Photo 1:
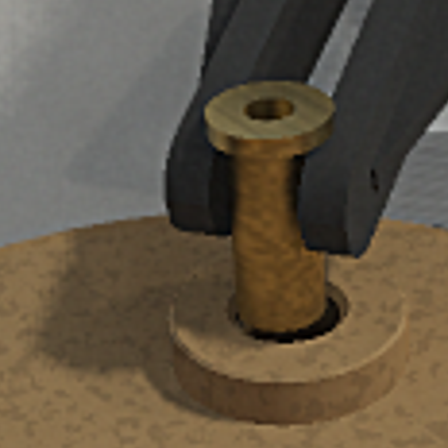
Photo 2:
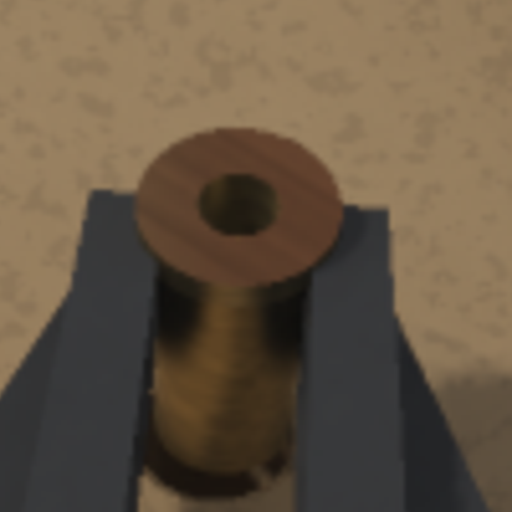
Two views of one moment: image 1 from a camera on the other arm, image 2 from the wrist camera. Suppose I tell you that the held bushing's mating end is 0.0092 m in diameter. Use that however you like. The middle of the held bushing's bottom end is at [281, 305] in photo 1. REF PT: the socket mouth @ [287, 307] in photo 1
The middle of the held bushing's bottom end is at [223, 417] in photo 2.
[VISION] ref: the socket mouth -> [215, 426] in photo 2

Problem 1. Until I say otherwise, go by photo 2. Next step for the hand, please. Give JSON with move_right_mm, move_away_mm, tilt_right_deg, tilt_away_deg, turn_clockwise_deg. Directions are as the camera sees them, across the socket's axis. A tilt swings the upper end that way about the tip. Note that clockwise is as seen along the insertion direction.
{"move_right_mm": -0.5, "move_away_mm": -0.5, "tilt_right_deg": 0, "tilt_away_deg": 0, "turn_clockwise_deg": 0}
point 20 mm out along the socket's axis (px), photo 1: [277, 133]
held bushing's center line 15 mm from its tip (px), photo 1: [273, 176]
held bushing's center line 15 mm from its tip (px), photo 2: [233, 280]
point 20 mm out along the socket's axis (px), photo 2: [228, 240]
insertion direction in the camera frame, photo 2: [0.03, 0.78, 0.62]
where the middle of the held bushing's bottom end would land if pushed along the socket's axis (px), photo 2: [222, 420]
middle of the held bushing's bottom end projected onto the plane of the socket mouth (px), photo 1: [281, 309]
